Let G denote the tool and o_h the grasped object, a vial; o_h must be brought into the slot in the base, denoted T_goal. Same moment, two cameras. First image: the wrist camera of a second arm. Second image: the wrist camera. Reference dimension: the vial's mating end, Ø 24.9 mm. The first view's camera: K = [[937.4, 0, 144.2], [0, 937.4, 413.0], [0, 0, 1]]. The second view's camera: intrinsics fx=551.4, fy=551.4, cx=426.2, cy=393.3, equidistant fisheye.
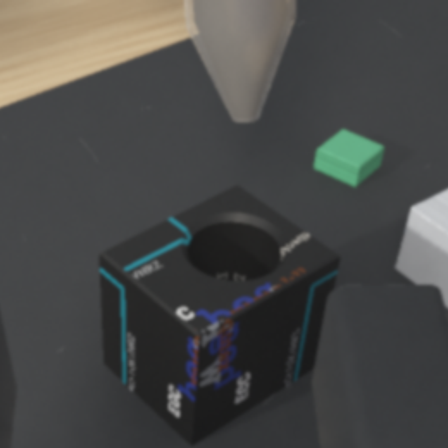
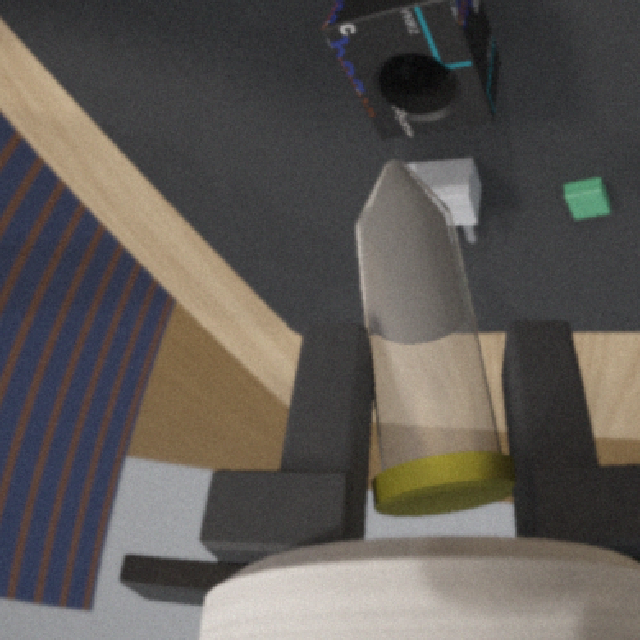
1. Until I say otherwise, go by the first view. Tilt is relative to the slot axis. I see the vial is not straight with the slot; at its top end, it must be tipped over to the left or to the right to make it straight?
It must be tipped to the right.

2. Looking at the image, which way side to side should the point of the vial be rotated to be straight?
Left

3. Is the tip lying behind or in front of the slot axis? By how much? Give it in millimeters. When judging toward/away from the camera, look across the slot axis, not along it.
0.2 mm in front

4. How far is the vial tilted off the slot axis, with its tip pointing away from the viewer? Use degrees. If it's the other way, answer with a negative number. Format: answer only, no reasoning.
-13
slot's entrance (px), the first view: (234,245)
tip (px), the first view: (245,118)
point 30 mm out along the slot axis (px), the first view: (243,150)
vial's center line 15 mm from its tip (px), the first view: (242,54)
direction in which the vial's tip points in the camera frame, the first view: [0.11, 0.82, 0.57]
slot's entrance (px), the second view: (416,88)
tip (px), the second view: (395,167)
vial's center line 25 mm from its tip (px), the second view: (406,234)
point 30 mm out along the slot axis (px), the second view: (401,147)
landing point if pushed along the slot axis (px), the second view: (416,87)
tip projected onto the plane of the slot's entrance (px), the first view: (233,245)
